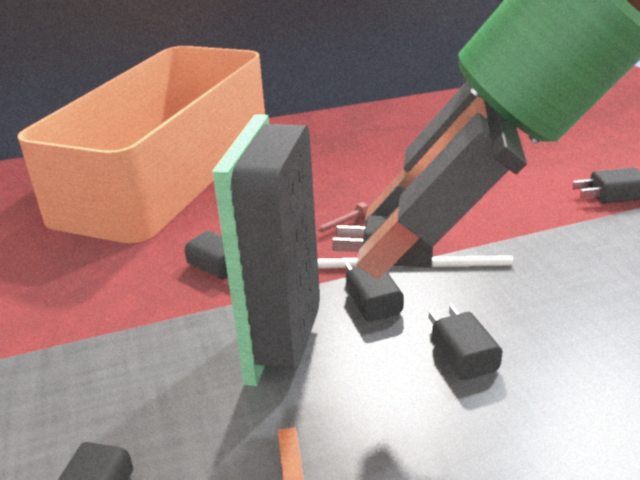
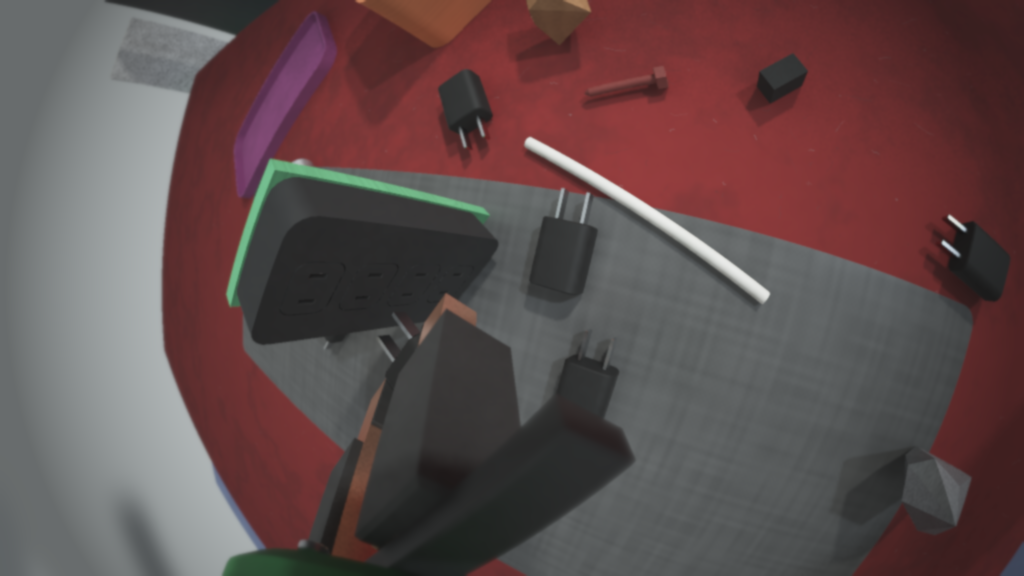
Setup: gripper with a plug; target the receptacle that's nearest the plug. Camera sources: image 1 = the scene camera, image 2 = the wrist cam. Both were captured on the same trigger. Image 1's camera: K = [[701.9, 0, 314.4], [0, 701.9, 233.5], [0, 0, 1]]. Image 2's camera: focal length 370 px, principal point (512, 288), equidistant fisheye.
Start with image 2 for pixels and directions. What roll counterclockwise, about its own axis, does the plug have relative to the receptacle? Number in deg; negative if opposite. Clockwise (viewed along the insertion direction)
-4
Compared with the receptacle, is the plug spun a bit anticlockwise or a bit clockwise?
clockwise
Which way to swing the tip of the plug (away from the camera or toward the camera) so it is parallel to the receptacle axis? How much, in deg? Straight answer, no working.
toward, 2 deg
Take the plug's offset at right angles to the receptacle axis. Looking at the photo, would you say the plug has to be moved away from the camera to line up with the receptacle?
No
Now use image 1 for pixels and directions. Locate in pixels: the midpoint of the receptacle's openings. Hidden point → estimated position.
(300, 231)
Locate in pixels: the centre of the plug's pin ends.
(334, 238)
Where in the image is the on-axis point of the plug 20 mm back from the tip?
(375, 240)
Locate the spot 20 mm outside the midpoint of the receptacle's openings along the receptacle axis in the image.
(340, 233)
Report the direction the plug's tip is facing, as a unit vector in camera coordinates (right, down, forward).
[-0.98, -0.04, 0.17]
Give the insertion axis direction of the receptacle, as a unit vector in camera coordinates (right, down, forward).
[-0.97, -0.07, 0.22]
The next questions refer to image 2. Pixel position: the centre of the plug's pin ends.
(389, 324)
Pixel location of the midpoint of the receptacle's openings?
(368, 287)
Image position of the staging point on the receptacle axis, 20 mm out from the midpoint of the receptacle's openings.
(393, 325)
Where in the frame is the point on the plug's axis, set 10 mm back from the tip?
(404, 343)
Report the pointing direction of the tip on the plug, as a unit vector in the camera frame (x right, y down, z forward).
[-0.66, -0.67, 0.34]
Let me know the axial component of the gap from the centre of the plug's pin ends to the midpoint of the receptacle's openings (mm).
18 mm
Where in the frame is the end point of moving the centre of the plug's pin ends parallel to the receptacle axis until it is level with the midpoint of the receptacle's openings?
(368, 291)
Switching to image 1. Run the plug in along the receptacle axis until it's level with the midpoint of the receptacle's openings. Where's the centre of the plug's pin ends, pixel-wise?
(299, 235)
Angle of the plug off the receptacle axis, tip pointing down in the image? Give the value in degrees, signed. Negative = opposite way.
2
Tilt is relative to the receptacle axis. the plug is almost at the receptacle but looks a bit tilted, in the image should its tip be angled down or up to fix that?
its tip should be angled up.
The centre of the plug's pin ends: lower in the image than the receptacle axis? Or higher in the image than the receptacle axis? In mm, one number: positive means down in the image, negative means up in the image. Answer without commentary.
2
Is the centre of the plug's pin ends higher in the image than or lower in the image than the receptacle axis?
lower
